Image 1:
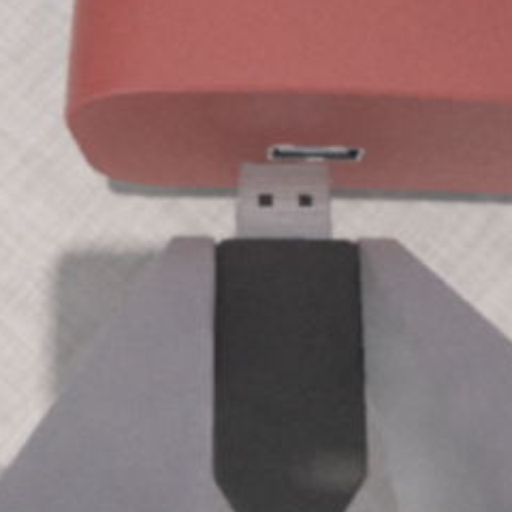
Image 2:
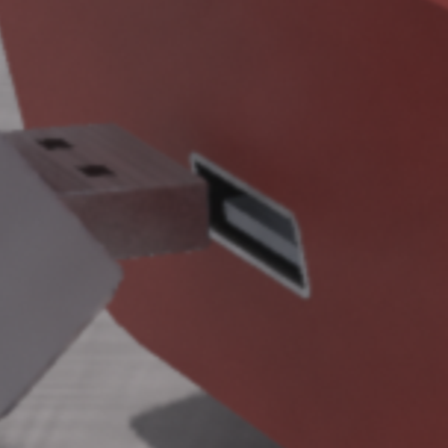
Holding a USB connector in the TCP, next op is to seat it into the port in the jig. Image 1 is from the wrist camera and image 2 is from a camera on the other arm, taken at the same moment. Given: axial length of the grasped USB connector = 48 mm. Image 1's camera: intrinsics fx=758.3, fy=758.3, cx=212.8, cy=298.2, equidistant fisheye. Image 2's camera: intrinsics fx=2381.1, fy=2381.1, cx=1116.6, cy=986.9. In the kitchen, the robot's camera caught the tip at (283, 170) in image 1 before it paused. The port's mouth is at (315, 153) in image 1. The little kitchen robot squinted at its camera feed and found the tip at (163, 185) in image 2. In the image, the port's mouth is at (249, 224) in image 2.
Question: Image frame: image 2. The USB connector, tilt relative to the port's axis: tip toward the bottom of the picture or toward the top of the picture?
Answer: down

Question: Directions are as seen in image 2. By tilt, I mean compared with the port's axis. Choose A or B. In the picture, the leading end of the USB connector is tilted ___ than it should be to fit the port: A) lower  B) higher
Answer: A

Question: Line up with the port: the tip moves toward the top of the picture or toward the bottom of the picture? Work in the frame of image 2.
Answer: down

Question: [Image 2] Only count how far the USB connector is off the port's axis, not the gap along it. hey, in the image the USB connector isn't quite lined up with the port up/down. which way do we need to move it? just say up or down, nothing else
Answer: down

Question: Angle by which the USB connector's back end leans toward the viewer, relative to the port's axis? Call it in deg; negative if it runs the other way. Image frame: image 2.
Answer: 4.1

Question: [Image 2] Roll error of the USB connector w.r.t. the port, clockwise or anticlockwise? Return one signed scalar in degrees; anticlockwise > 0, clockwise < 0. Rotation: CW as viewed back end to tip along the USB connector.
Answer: 0.0

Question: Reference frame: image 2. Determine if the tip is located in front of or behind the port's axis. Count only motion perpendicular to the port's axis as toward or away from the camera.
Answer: behind

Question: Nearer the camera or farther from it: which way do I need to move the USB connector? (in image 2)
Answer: Nearer the camera.
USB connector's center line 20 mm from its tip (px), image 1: (286, 309)
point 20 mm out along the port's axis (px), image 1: (318, 294)
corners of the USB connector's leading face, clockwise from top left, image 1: (239, 162), (328, 163), (324, 177), (239, 176)
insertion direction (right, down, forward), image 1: [0.01, -0.99, 0.14]
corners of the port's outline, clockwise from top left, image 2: (194, 158), (293, 220), (306, 291), (208, 228)
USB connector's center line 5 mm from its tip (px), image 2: (88, 192)
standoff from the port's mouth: 3.1 mm
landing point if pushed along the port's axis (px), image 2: (206, 173)
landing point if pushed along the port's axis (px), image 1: (282, 149)

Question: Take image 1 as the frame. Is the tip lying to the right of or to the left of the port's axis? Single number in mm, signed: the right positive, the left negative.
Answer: -4.5

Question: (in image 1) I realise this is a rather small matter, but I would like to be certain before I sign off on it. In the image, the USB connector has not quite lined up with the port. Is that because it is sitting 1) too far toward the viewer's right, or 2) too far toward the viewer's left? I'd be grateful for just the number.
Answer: 2
